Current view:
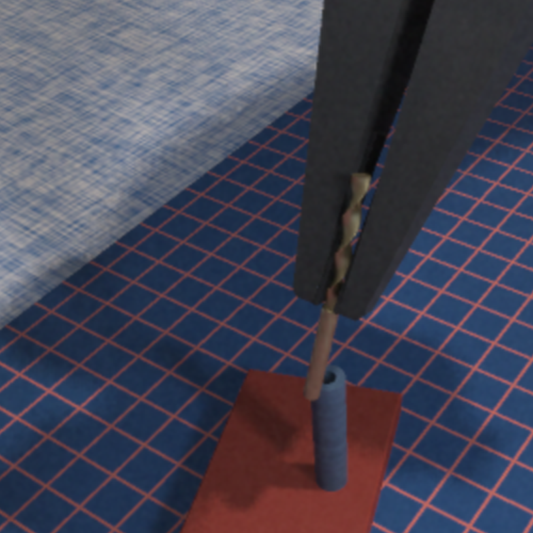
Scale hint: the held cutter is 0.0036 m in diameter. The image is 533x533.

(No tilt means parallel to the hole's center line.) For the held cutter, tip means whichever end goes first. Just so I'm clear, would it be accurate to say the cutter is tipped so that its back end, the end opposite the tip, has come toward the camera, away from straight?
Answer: No

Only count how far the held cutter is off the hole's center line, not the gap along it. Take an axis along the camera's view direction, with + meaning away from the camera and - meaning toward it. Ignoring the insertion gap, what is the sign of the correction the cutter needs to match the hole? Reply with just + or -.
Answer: +

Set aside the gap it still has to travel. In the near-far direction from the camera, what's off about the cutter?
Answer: It's too near the camera.

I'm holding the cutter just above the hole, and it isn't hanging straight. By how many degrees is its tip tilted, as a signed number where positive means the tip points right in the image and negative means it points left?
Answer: -12°

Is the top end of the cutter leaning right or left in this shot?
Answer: Right.

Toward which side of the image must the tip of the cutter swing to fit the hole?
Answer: Right

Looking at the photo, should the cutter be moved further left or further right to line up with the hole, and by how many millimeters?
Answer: Further right, 4 mm

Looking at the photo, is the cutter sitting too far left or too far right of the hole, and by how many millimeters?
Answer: Too far left, 4 mm
